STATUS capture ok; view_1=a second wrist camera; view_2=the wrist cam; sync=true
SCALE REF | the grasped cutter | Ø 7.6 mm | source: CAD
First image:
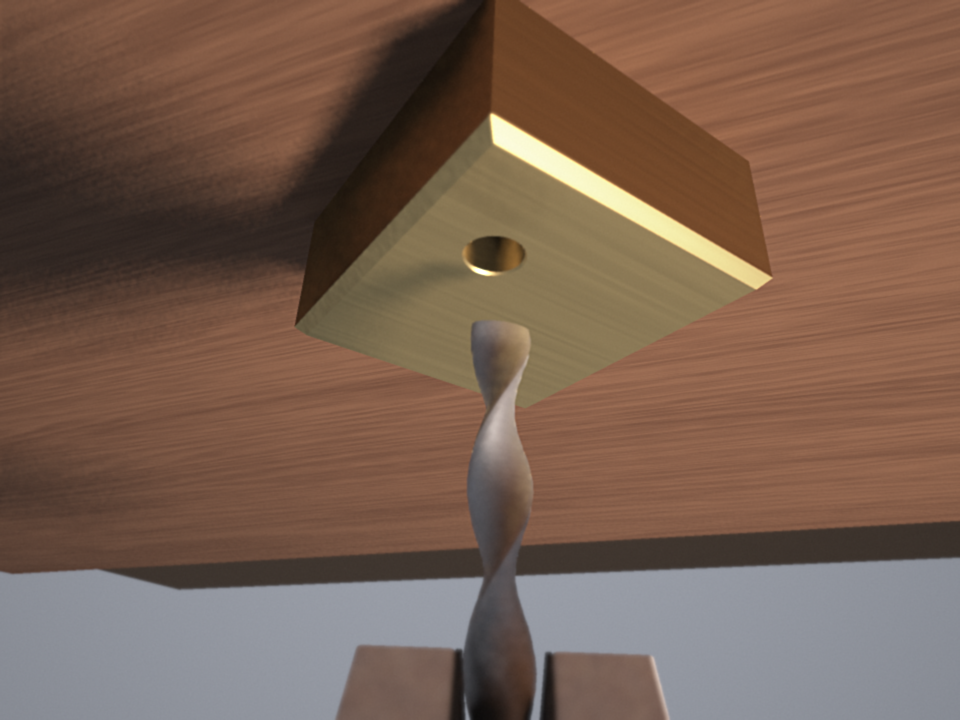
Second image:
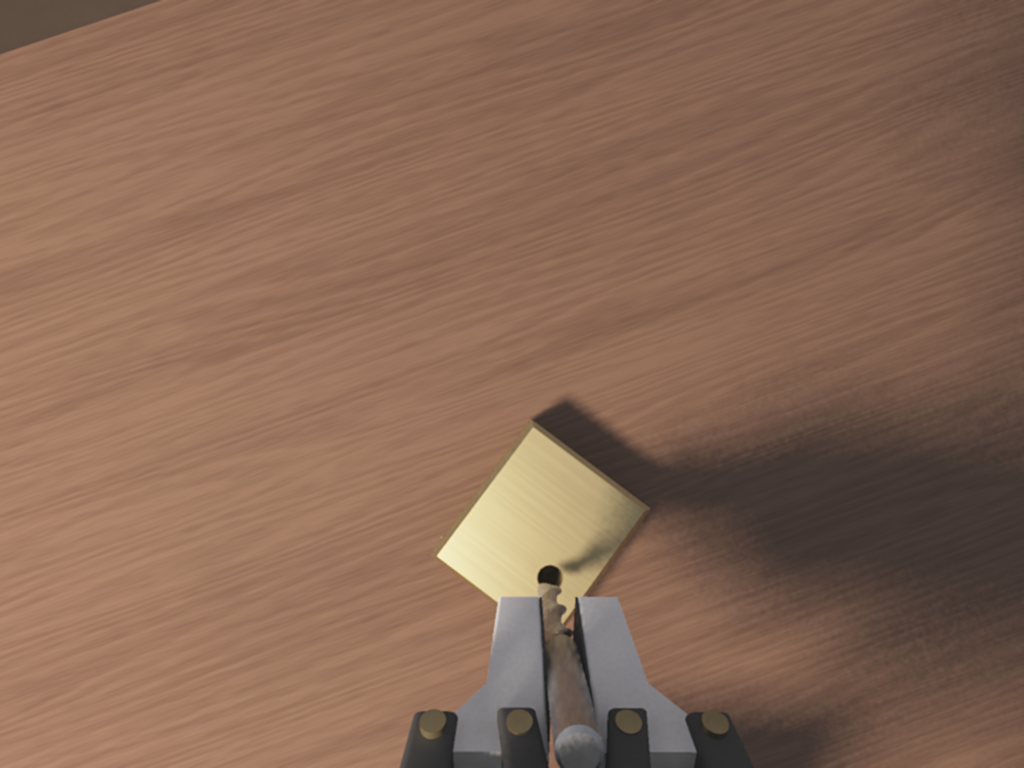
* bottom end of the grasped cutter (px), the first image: (500, 328)
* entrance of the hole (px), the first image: (494, 256)
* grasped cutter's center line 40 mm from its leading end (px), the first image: (499, 669)
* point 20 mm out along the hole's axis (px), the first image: (490, 387)
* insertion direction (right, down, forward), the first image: [0.04, -0.88, 0.47]
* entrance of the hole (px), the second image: (550, 578)
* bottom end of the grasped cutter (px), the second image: (549, 589)
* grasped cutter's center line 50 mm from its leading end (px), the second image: (560, 648)
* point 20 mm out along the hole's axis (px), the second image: (554, 596)
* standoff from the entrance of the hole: 12 mm
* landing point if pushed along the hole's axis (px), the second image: (546, 579)
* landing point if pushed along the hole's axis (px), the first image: (502, 254)

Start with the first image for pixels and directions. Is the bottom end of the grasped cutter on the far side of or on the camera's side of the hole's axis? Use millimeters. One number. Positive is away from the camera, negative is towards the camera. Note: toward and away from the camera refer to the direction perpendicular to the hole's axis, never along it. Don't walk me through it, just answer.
0

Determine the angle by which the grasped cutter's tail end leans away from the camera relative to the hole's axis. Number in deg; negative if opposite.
1.8

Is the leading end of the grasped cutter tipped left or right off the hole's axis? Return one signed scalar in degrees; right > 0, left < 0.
-1.0
